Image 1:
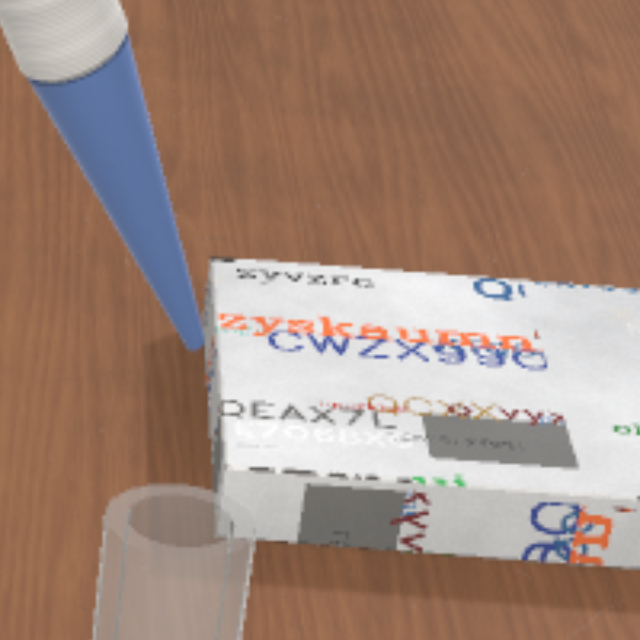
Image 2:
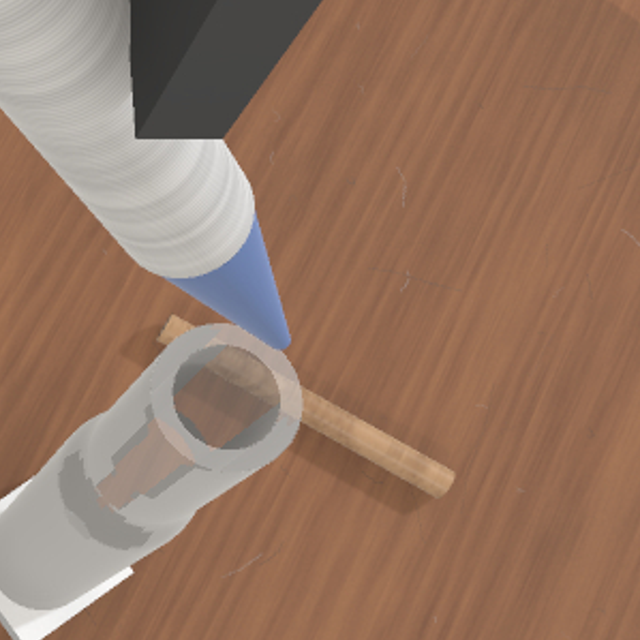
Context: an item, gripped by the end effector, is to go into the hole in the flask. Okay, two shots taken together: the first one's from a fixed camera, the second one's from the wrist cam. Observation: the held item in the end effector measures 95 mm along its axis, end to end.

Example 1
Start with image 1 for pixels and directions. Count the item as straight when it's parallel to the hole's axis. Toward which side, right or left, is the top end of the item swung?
left
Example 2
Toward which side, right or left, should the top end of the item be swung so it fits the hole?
right
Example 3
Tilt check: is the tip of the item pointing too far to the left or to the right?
right
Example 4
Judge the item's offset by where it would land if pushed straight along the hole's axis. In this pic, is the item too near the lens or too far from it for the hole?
Too far
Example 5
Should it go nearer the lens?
Yes
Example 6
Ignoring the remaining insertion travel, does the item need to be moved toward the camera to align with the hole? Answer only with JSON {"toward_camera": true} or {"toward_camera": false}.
{"toward_camera": true}
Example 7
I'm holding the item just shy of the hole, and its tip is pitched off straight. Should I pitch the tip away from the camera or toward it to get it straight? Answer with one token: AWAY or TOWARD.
TOWARD
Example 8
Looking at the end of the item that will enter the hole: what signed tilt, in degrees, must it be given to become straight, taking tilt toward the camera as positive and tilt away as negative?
14°
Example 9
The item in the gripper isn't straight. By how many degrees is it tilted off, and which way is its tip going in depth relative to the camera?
14°, tip away from the camera
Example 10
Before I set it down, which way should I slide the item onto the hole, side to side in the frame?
Right
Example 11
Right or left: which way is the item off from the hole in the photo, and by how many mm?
Left, 0.7 mm
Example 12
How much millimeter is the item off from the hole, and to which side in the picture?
0.7 mm to the left
